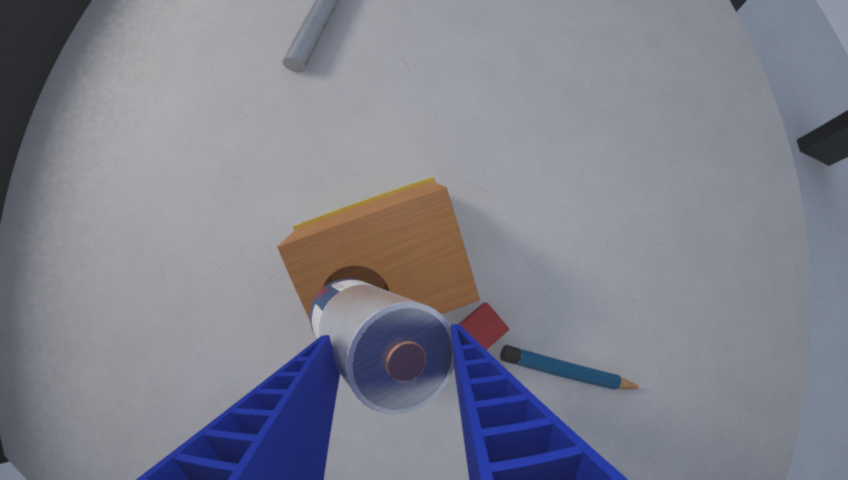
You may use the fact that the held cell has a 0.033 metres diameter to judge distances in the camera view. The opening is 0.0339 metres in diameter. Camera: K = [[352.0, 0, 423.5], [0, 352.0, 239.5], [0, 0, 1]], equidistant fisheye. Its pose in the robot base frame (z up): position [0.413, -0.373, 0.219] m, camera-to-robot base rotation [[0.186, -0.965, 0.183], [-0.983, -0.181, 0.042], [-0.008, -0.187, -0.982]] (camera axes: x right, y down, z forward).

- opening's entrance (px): (355, 299)
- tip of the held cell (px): (347, 316)
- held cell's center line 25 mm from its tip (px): (364, 330)
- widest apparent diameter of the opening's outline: 70 px
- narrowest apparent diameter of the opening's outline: 64 px
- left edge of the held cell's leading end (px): (309, 311)
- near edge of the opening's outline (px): (360, 266)
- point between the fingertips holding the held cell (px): (392, 351)
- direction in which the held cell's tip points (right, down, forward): [-0.45, 0.00, 0.89]
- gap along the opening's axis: 20 mm
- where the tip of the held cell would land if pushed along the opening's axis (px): (350, 298)
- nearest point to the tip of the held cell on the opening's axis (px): (353, 316)
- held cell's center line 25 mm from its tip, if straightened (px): (342, 345)
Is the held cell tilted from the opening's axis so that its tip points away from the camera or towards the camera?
away
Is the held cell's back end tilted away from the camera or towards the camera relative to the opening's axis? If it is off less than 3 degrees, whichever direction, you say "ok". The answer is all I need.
towards
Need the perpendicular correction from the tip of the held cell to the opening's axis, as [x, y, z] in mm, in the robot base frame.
[0.4, -2.6, -0.4]
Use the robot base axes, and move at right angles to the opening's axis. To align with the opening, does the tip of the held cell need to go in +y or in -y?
-y
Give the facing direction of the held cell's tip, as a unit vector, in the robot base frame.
[0.08, 0.48, -0.87]
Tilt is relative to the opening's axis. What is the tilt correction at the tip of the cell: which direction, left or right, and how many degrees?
Right, 16.8°
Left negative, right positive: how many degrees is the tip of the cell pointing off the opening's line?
-16.8°
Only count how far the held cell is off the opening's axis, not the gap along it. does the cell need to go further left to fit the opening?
no
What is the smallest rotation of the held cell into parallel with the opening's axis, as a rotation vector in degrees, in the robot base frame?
[-15, -14, -9]
